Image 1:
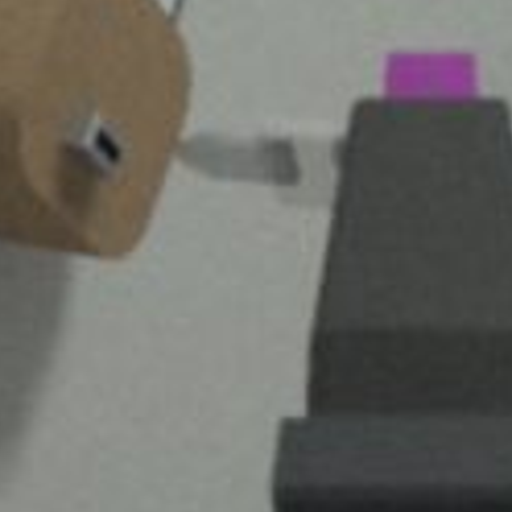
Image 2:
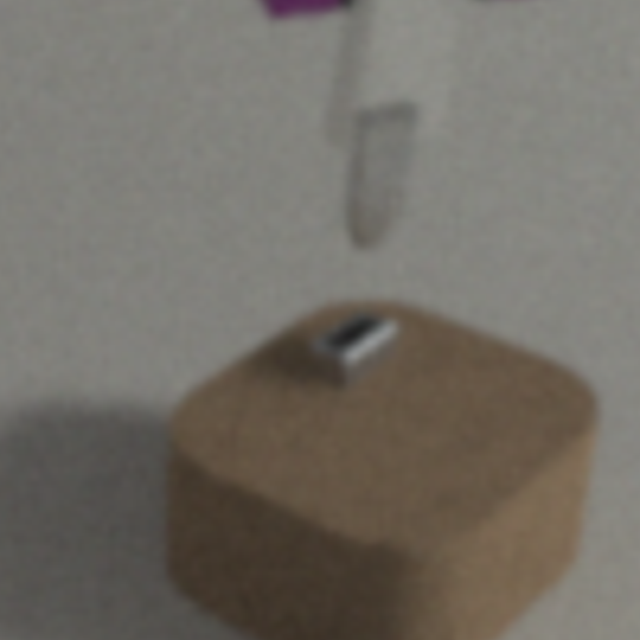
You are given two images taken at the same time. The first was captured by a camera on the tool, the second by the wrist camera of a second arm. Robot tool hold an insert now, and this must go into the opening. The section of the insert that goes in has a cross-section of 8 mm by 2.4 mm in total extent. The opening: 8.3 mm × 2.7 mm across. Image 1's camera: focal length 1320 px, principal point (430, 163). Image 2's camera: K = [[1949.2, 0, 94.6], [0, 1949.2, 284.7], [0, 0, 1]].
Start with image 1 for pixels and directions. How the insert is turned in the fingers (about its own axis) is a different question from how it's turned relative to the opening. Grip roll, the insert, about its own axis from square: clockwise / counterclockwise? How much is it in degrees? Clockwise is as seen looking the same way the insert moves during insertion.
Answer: Unclear from this view: probably between 2° counterclockwise and 38° counterclockwise. A closer look or another angle would help.
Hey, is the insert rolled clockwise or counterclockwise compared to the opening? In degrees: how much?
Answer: Unclear from this view: somewhere between 50° clockwise and 15° clockwise. A closer look or another angle would help.
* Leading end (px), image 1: (177, 153)
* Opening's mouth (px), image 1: (108, 147)
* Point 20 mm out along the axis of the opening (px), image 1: (231, 166)
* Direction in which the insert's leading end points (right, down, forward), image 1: [-0.96, -0.08, 0.26]
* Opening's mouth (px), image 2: (353, 332)
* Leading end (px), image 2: (367, 245)
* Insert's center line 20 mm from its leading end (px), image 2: (390, 95)
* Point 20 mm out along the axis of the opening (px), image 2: (364, 188)
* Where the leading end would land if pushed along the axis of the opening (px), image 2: (361, 329)
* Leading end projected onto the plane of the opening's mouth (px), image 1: (105, 142)
